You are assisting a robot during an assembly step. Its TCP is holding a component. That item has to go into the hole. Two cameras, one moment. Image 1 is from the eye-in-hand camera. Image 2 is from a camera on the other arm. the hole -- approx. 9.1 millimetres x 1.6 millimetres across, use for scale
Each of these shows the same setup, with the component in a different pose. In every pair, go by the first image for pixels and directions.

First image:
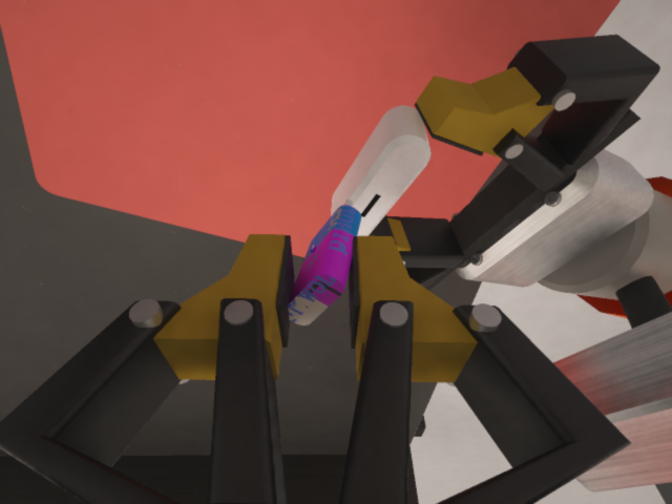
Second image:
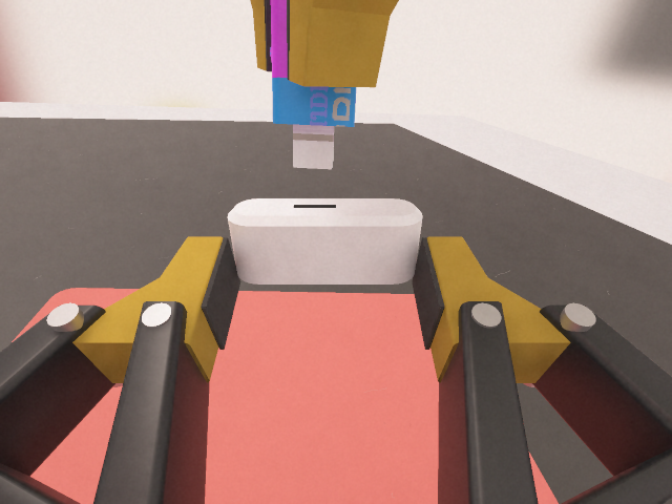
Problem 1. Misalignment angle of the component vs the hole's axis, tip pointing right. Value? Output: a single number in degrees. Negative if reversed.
+9

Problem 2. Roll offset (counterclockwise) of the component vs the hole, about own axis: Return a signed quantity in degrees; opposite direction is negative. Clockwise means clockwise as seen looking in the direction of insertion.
-5

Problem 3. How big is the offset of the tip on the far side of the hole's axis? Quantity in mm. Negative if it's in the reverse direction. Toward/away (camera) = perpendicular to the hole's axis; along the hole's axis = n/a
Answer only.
-3

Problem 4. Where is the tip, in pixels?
(341, 210)

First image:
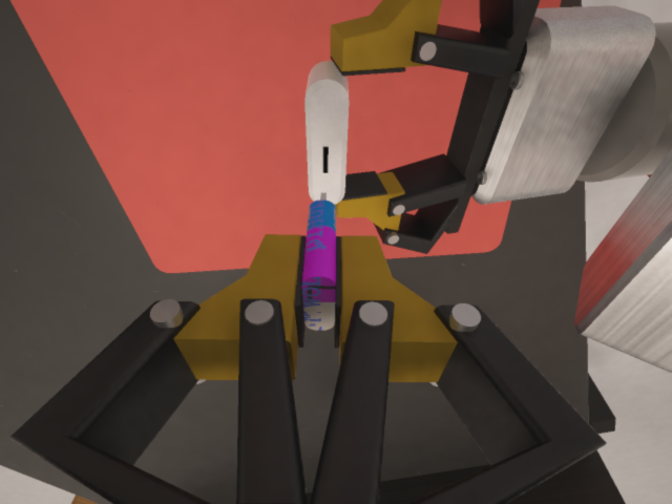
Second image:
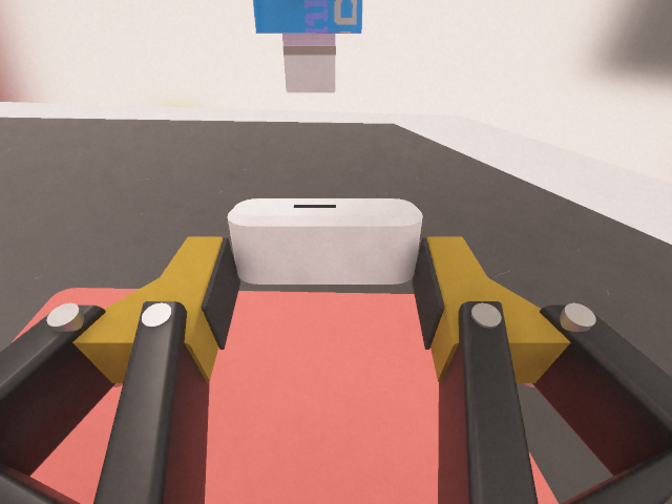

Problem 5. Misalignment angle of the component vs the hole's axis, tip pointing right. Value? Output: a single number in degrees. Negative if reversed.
0

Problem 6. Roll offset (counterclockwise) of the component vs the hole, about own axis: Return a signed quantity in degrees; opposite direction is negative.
0

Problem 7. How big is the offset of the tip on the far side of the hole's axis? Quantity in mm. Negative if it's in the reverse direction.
0

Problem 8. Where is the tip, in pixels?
(323, 205)

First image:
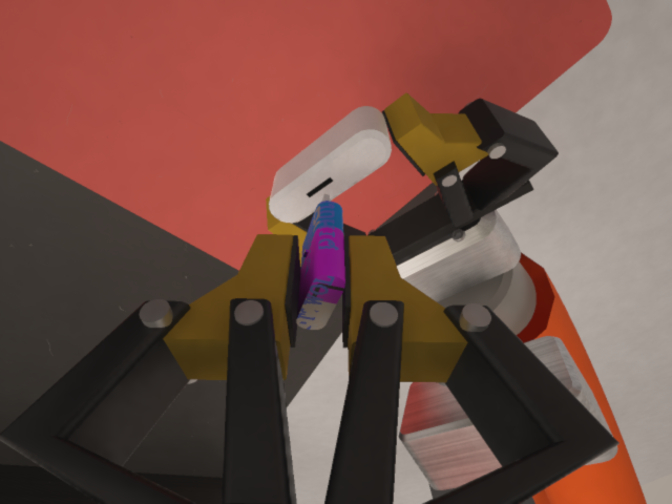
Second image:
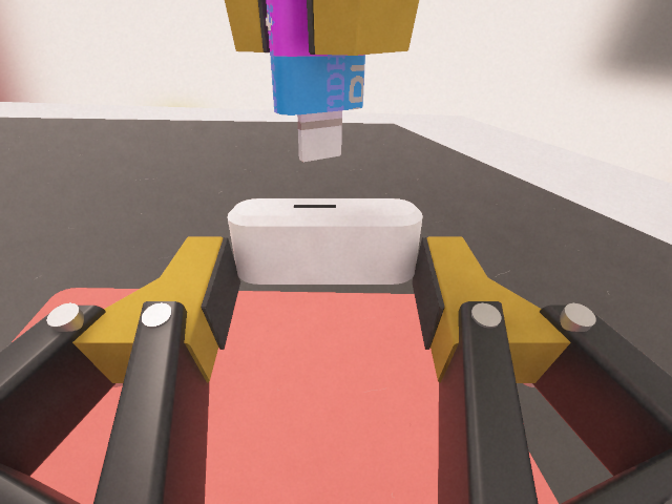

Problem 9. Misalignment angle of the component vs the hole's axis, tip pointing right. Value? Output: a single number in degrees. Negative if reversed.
0

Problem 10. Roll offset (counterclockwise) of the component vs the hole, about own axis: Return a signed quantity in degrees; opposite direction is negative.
+32

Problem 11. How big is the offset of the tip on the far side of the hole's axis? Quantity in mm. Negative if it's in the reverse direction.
-1

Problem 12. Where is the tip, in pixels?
(322, 207)
